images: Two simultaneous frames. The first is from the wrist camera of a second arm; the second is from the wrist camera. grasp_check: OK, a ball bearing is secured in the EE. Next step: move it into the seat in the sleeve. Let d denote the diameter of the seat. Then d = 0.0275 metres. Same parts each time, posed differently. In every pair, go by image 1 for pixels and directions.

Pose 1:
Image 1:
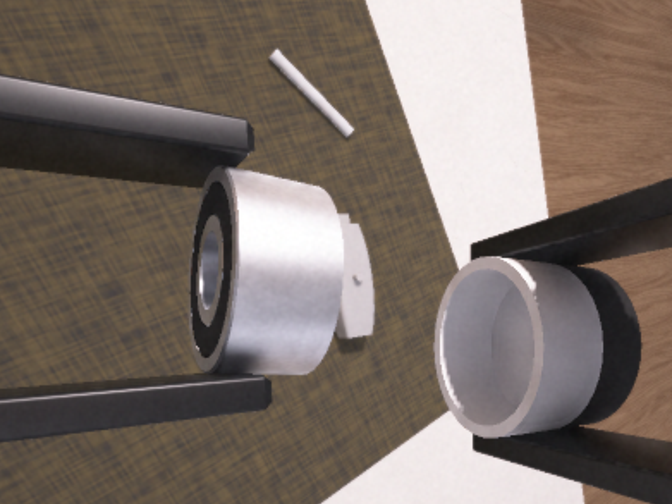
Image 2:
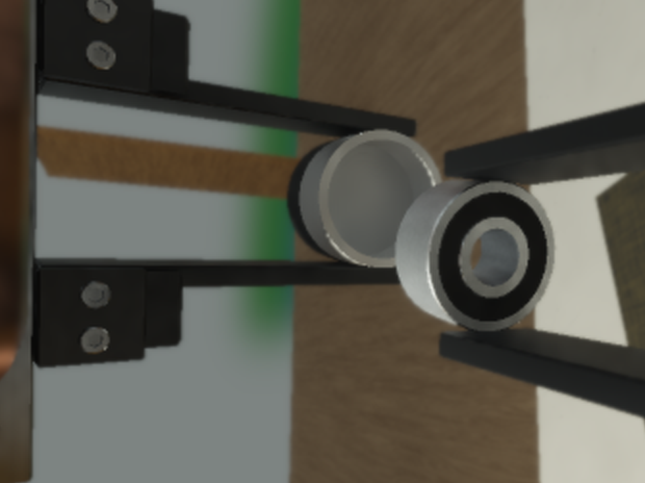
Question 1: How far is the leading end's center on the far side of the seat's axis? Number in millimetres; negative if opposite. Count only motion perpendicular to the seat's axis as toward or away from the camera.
2.6
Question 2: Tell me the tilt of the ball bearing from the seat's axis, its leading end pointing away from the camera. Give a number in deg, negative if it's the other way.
1
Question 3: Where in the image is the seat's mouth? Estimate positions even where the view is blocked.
(482, 347)
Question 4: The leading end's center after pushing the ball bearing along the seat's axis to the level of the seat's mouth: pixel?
(474, 292)

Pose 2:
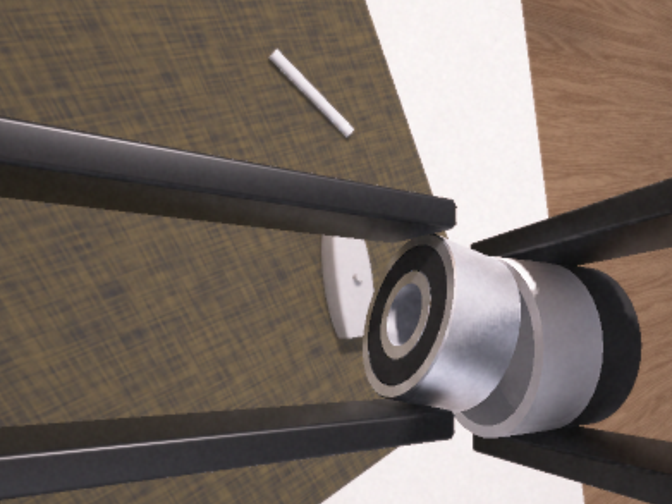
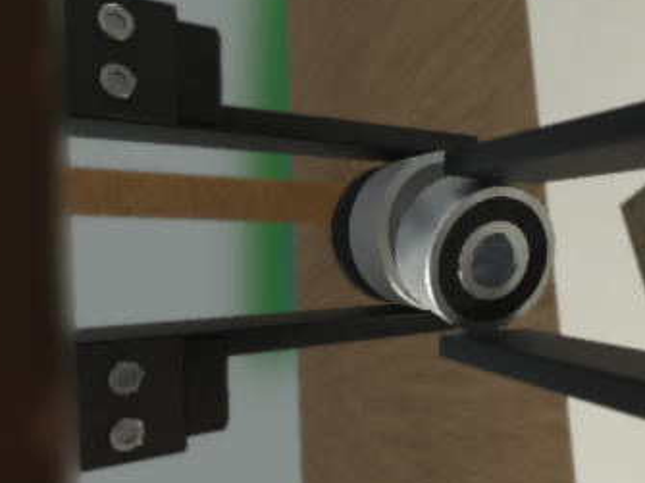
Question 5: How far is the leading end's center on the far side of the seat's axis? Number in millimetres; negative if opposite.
-0.1
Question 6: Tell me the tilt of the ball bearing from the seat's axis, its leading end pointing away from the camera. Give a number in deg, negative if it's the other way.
1
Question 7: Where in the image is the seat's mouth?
(482, 347)
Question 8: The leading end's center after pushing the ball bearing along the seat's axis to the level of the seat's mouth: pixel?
(482, 333)

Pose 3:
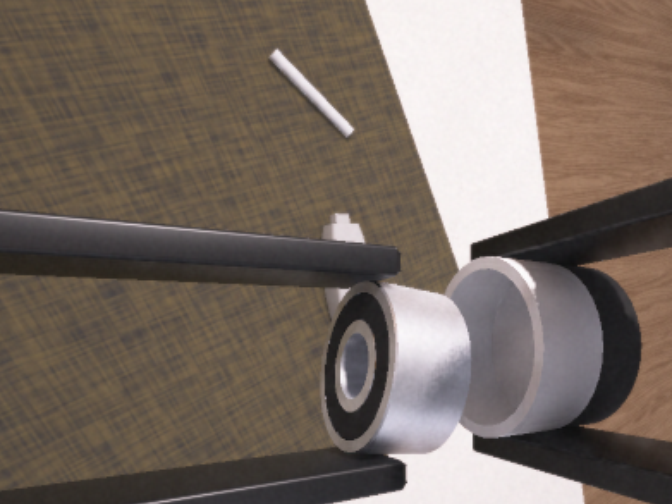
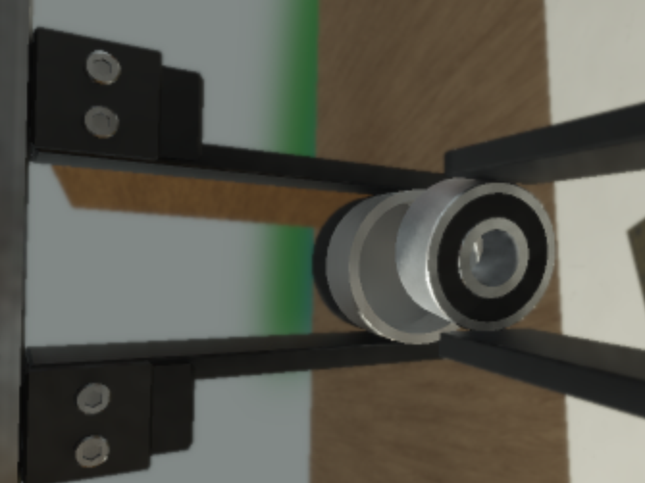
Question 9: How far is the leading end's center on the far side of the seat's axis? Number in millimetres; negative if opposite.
2.8
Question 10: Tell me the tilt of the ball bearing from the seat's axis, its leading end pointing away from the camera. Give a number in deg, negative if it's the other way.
0
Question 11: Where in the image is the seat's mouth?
(482, 347)
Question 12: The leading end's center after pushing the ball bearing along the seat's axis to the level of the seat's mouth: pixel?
(473, 370)

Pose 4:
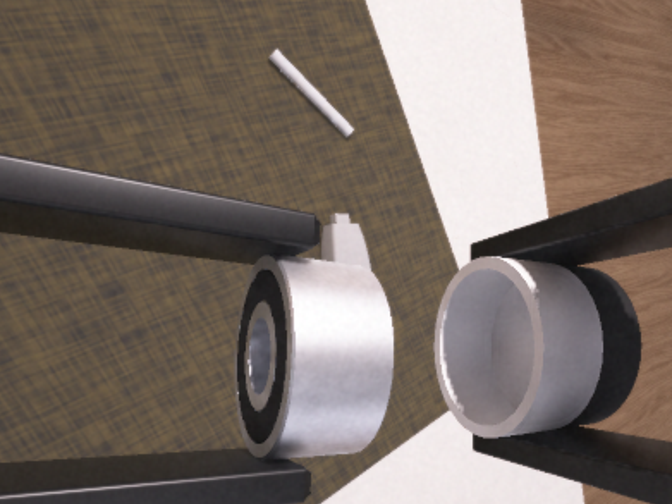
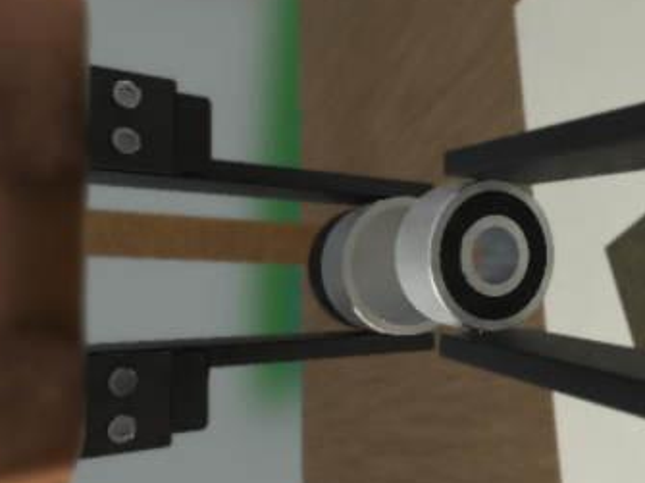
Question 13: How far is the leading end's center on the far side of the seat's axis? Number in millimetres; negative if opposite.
-1.9
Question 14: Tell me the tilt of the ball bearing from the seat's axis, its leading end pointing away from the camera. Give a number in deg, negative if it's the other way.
0
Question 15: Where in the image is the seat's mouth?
(482, 347)
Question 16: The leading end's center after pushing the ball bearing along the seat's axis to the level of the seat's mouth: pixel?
(488, 355)

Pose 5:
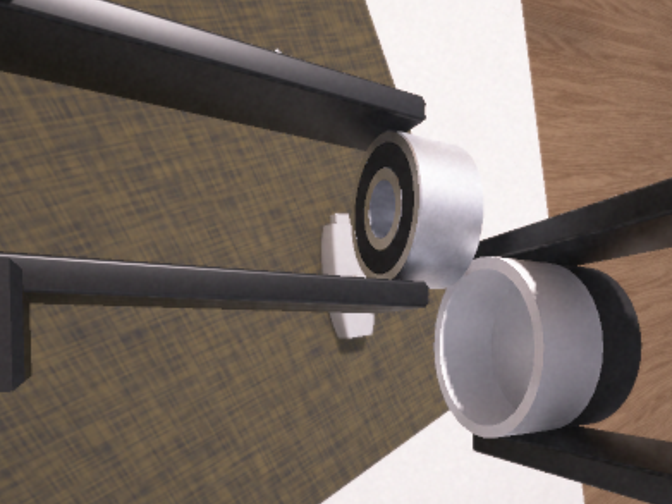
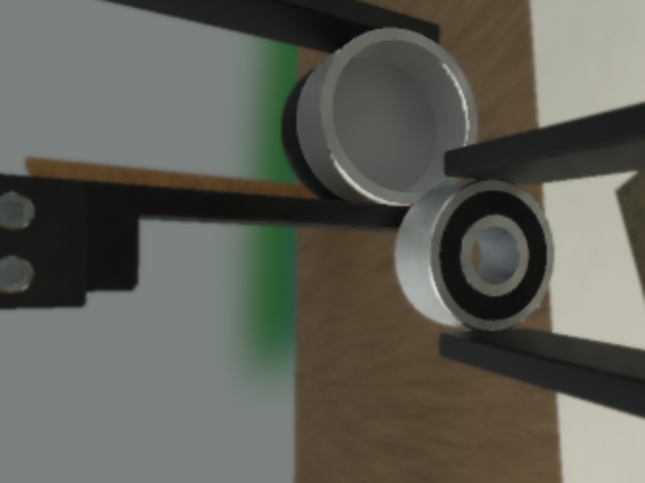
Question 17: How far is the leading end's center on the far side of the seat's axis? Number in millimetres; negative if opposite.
15.6
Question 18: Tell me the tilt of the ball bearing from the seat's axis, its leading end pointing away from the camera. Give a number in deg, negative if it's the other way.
0
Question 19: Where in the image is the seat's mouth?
(482, 347)
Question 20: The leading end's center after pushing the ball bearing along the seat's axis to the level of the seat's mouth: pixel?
(442, 218)
